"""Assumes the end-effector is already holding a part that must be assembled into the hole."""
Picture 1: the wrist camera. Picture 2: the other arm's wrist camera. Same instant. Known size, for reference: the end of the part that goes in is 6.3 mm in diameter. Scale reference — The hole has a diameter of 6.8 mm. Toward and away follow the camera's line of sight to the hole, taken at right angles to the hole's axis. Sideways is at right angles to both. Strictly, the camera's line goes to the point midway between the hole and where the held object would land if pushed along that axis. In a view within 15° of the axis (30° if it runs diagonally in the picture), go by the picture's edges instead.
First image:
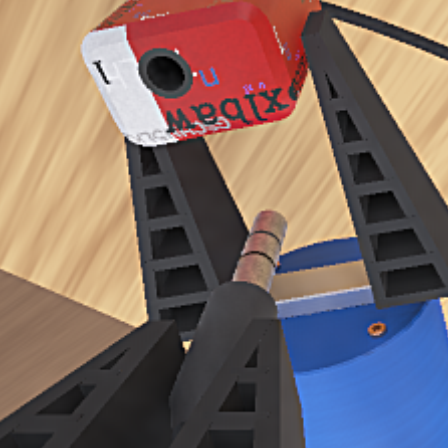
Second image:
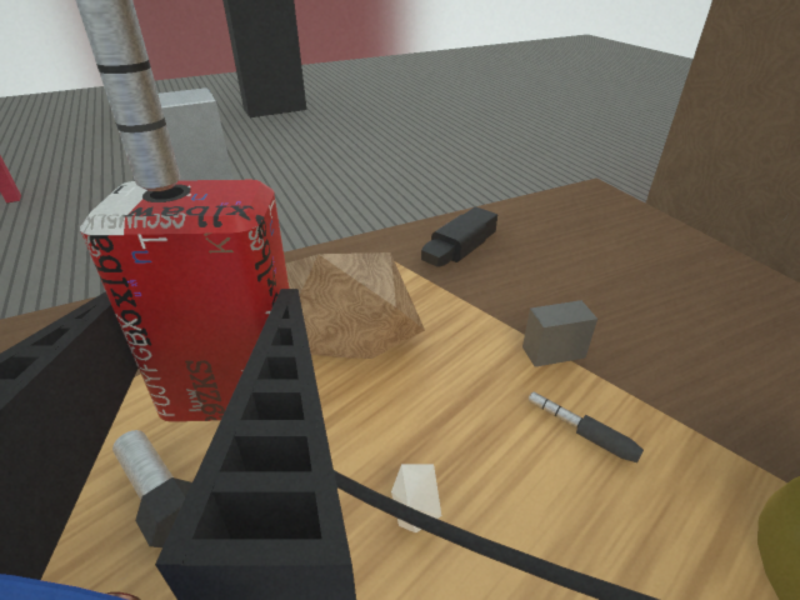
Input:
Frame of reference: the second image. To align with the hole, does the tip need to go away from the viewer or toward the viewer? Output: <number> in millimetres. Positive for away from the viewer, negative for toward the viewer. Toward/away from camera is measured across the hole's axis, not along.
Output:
30.7
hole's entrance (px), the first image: (165, 73)
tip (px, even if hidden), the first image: (271, 222)
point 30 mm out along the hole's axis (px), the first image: (115, 136)
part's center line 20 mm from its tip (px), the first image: (253, 276)
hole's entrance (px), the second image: (166, 193)
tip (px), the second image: (160, 185)
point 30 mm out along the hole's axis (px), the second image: (120, 36)
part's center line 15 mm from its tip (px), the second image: (128, 81)
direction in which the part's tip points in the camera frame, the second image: [0.00, 0.81, 0.58]
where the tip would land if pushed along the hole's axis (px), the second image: (182, 259)
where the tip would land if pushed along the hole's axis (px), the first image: (281, 191)
